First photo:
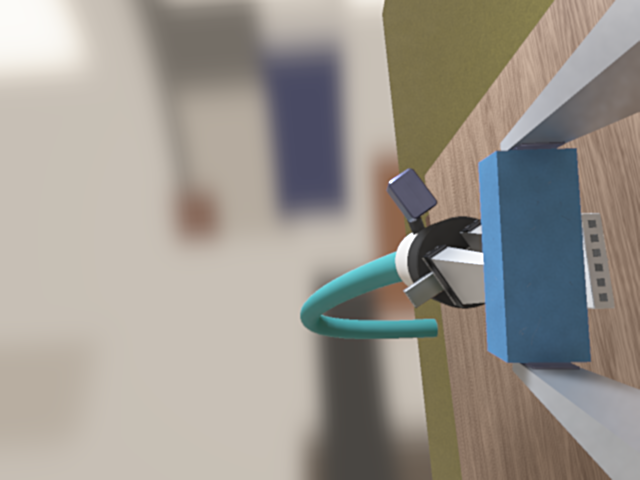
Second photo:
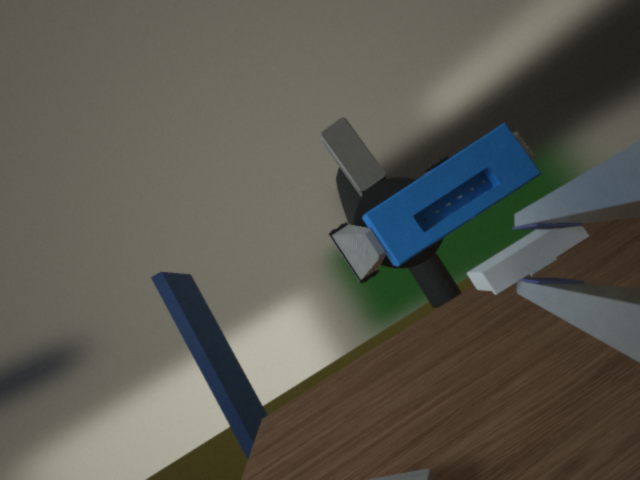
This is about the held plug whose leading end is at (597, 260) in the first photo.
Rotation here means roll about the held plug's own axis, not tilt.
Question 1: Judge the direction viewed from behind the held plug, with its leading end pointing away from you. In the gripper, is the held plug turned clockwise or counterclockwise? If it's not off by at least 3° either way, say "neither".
counterclockwise
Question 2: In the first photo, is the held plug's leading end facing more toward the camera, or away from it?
toward
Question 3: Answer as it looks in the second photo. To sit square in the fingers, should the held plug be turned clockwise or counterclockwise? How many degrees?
31° clockwise
